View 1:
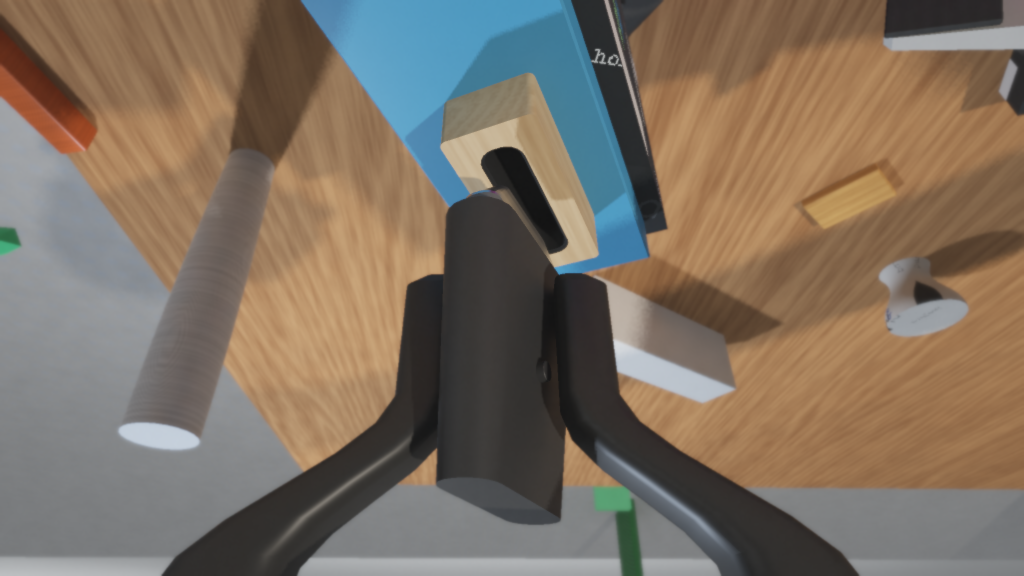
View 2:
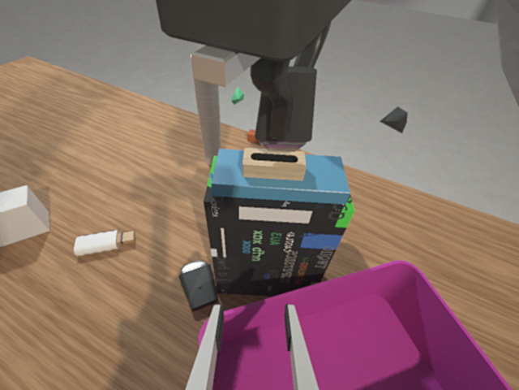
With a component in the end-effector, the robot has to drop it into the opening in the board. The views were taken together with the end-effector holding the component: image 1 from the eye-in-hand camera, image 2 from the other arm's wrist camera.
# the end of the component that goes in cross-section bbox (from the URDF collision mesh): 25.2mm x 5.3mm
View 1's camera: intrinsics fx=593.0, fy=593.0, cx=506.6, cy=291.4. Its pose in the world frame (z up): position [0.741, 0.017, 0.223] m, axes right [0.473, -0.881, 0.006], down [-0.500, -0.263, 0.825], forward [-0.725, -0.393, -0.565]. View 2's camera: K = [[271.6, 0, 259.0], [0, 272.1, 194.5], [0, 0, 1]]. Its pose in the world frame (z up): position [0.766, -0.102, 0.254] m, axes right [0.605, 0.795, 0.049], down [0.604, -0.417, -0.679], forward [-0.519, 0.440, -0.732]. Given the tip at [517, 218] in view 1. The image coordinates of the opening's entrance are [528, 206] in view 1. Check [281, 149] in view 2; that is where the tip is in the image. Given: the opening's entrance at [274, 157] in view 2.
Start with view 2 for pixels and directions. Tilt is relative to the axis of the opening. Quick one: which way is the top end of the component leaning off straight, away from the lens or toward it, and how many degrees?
Away from the lens, 3°
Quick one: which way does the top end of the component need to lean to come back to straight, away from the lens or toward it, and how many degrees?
Toward the lens, 3°
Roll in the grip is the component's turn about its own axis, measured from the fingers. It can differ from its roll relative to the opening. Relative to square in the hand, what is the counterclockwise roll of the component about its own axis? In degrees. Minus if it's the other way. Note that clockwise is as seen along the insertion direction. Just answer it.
25
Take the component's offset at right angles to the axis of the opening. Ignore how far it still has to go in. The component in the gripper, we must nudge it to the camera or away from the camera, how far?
To the camera, 1 mm.
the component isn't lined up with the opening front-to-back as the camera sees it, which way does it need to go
forward, toward the camera
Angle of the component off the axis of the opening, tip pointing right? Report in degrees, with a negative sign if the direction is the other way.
1
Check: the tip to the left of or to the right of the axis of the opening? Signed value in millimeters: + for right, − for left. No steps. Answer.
4
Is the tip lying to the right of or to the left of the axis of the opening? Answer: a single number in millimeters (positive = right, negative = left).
4
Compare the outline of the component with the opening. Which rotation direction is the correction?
Clockwise
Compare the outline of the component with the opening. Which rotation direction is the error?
Counterclockwise
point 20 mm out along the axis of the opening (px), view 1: [531, 310]
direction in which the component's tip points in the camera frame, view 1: [0.05, -0.84, 0.53]
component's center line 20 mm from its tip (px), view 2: [285, 116]
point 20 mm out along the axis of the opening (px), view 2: [278, 126]
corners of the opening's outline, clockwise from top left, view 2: [252, 153], [296, 155], [297, 162], [251, 159]
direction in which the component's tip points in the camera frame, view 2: [-0.04, 0.72, 0.69]
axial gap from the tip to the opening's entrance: 5 mm
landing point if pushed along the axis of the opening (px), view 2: [280, 157]
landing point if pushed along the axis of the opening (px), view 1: [516, 193]
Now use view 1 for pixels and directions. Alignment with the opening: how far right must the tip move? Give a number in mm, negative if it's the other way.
2
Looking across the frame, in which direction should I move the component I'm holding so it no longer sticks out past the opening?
To the right.
